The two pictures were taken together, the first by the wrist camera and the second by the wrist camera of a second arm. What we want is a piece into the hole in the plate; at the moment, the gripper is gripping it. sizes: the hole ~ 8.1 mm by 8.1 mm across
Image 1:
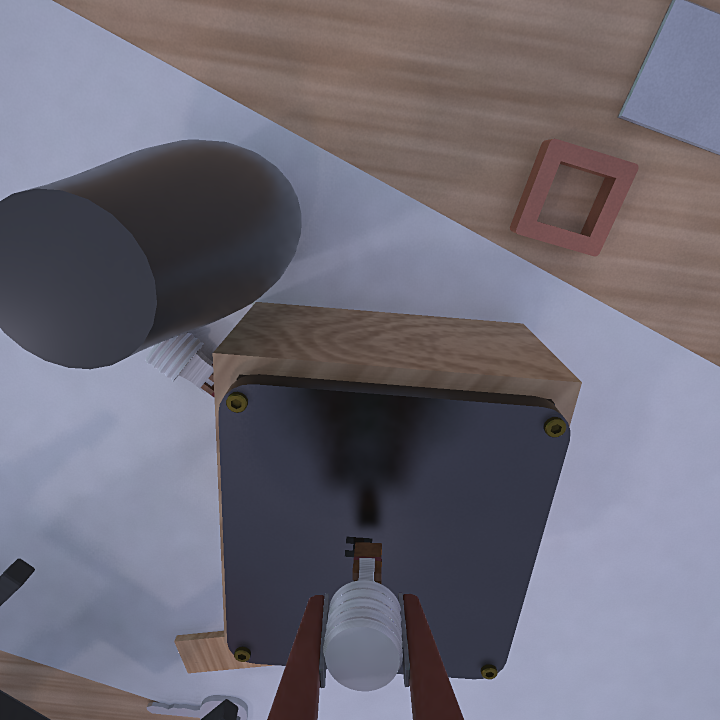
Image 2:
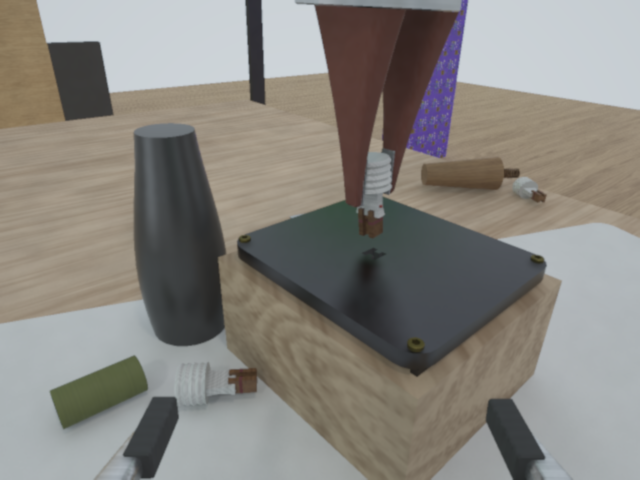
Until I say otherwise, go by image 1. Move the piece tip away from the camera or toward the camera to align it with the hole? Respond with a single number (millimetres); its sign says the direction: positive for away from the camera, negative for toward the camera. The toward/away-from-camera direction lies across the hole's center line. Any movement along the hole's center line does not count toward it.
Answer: 5
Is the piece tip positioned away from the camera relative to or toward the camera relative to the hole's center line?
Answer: toward
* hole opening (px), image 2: [374, 253]
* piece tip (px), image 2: [371, 233]
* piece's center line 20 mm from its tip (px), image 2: [369, 192]
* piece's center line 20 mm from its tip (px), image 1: [365, 606]
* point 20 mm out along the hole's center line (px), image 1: [357, 602]
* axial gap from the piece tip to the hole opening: 7 mm
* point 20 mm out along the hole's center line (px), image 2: [377, 212]
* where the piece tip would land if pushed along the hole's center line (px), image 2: [370, 247]
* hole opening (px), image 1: [358, 547]
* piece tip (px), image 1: [368, 553]
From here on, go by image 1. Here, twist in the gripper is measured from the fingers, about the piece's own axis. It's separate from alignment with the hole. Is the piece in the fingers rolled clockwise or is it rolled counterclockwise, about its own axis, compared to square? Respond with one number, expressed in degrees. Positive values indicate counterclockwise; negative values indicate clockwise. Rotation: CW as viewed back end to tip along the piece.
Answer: 0
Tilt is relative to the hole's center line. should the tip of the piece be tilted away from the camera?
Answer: no
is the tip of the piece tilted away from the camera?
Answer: yes
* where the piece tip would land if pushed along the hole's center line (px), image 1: [368, 535]
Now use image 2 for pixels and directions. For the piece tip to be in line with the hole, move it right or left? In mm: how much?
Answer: 2 mm right
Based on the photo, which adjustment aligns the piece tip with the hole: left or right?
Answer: right
